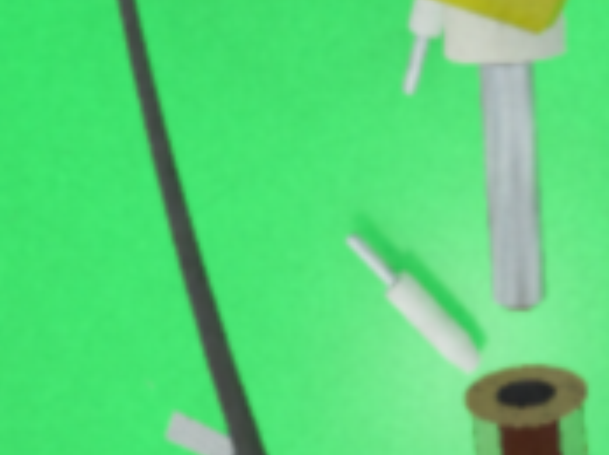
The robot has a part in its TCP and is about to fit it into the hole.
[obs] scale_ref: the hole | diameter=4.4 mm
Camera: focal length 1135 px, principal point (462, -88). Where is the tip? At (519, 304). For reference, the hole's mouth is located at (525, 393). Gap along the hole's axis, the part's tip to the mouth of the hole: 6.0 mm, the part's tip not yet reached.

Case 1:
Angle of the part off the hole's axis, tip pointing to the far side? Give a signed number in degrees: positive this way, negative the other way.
0

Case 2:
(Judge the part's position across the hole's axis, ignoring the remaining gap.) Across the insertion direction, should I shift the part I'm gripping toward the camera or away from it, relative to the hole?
I should shift it toward the camera.

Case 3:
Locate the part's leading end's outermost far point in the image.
(519, 296)

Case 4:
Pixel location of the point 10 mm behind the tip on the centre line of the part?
(512, 164)

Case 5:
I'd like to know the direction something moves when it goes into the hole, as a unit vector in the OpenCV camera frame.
[0.10, 0.99, 0.05]

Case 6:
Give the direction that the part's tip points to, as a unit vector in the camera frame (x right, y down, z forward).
[0.06, 1.00, 0.05]

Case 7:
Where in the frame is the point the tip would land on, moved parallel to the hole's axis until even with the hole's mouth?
(527, 386)
